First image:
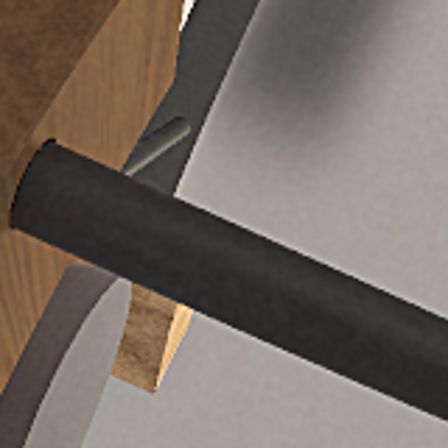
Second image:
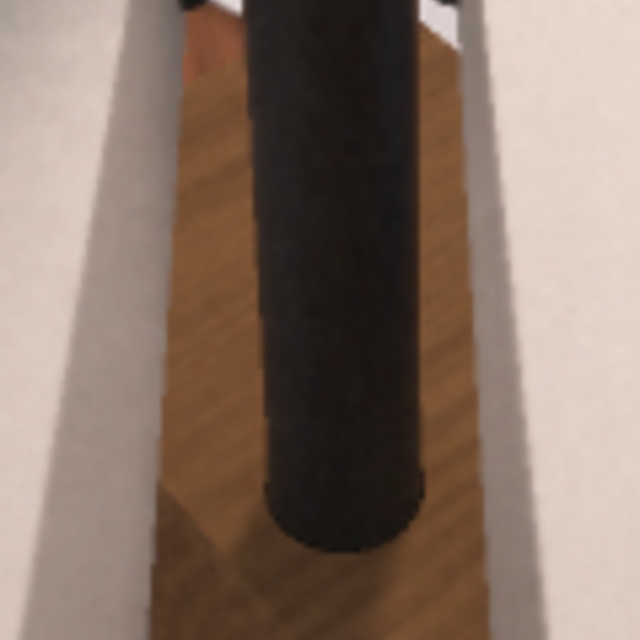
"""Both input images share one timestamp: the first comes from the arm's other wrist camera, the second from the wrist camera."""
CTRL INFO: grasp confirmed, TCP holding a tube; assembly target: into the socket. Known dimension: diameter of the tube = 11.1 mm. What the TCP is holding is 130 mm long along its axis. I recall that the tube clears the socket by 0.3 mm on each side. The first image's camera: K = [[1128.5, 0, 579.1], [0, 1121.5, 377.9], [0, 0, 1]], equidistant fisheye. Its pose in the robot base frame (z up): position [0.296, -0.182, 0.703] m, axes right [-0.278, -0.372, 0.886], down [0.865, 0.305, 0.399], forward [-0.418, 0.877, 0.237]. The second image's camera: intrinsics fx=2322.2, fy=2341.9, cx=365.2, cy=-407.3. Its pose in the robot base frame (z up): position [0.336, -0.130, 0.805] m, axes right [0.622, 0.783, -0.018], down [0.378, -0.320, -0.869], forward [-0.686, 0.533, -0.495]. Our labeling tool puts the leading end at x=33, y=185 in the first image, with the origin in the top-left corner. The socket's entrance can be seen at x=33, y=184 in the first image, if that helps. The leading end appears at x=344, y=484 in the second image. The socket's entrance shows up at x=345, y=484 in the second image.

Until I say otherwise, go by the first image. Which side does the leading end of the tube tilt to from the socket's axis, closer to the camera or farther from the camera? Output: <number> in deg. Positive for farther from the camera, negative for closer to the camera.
0
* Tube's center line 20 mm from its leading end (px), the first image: x=184, y=253
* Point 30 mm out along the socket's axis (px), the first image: x=261, y=286
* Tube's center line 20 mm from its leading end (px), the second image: x=338, y=283
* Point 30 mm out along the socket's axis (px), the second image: x=334, y=173
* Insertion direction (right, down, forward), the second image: [0.02, 0.87, 0.49]
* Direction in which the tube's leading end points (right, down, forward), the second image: [0.02, 0.87, 0.49]
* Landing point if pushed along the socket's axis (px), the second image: x=344, y=486
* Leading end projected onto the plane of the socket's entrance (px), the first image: x=32, y=184
